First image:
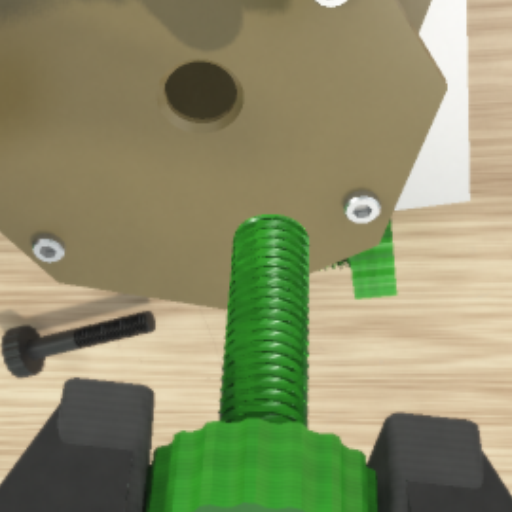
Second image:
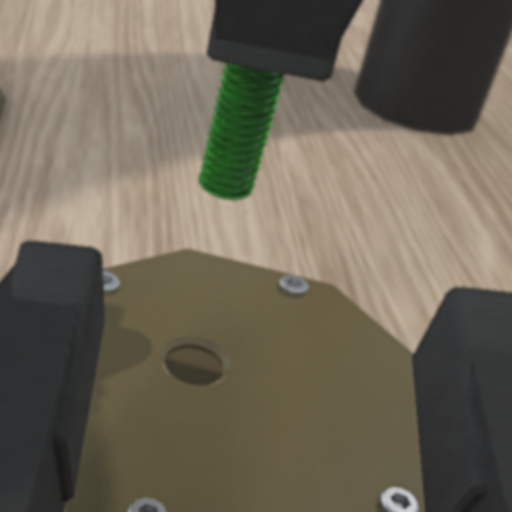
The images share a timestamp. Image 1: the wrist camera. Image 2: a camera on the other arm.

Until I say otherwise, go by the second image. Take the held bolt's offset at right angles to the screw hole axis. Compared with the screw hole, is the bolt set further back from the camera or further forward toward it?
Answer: Further back

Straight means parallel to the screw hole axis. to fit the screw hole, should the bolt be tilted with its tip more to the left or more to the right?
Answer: right
